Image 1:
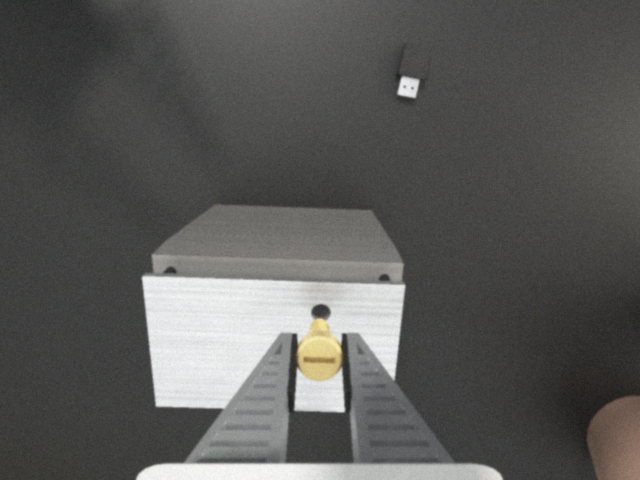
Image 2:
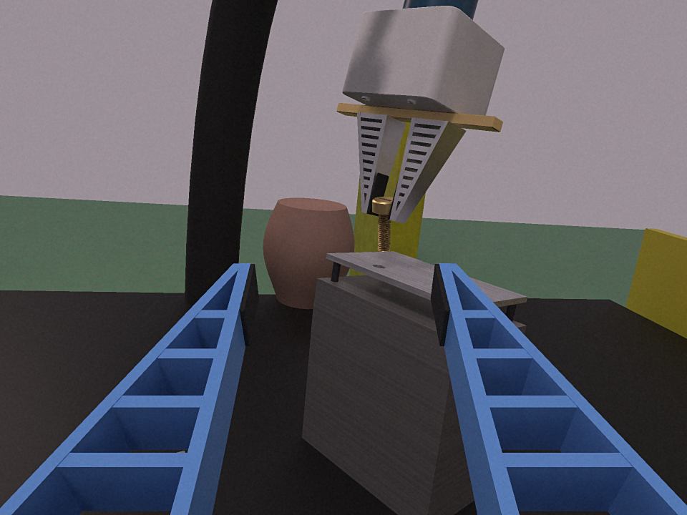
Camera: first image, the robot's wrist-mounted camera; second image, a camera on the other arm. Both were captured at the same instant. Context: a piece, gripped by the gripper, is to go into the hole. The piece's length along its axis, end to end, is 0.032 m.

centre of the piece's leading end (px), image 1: (319, 328)
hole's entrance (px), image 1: (320, 313)
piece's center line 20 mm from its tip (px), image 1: (319, 346)
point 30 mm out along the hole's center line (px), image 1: (321, 355)
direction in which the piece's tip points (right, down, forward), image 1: [0.00, -0.10, 1.00]
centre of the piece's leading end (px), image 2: (383, 250)
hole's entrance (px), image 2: (379, 266)
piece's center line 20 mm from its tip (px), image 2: (384, 219)
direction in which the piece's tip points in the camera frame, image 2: [0.01, 0.93, 0.37]
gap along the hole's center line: 10.8 mm
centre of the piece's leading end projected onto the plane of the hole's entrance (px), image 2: (380, 266)
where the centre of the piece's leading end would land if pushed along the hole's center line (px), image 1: (319, 314)
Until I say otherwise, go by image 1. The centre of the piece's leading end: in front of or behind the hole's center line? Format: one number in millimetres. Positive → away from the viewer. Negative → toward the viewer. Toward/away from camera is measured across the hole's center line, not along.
0.7
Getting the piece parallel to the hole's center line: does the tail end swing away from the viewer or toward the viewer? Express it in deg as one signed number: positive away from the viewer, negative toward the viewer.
13
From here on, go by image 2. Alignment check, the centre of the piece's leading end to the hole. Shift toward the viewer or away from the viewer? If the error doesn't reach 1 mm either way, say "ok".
ok
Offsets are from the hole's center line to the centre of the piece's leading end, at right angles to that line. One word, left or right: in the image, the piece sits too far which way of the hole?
right
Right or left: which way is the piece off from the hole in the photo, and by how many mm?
Right, 1.0 mm
